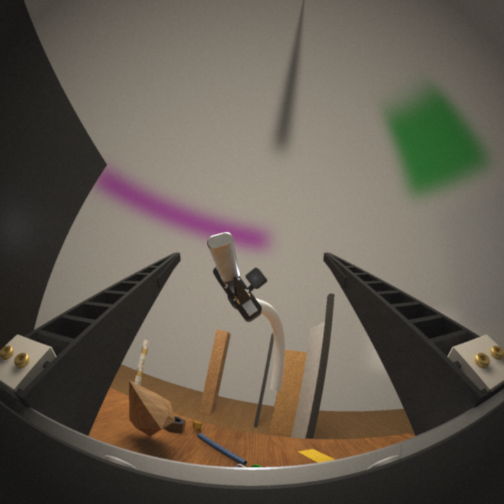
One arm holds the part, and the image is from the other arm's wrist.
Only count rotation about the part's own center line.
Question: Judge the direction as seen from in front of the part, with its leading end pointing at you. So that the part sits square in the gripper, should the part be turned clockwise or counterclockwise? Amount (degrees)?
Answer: 18.0 deg counterclockwise
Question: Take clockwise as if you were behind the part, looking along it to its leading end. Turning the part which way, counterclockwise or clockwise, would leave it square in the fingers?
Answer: Clockwise
